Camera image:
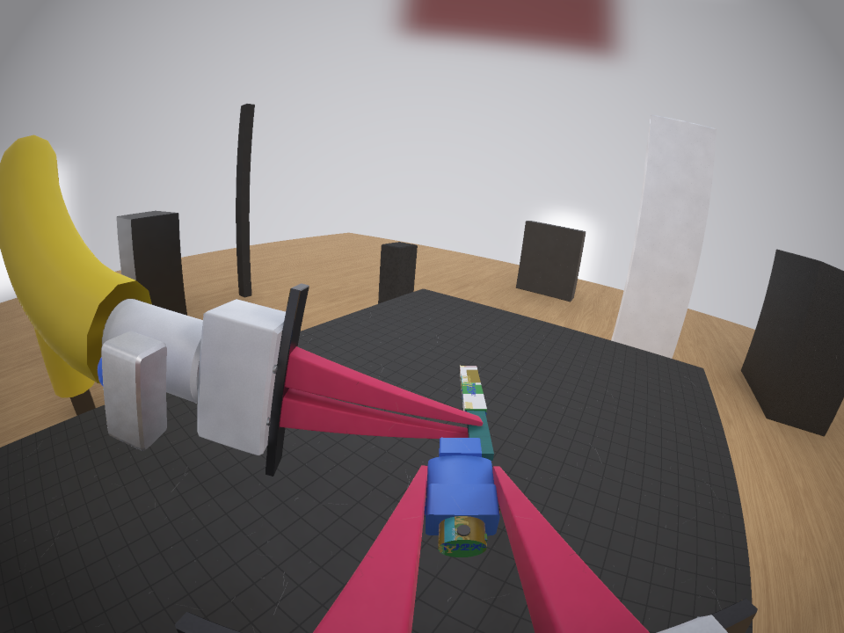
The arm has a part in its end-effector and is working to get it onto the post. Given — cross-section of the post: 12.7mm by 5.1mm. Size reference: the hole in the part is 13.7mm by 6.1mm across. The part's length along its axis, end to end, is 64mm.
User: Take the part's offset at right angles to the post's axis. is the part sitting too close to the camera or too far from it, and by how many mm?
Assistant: too close to the camera, 11.3 mm
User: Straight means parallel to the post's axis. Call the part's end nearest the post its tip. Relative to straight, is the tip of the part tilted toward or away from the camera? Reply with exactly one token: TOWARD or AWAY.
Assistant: TOWARD
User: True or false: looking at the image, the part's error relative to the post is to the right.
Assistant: False
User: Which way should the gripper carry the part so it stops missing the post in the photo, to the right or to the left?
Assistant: It should carry it to the right.
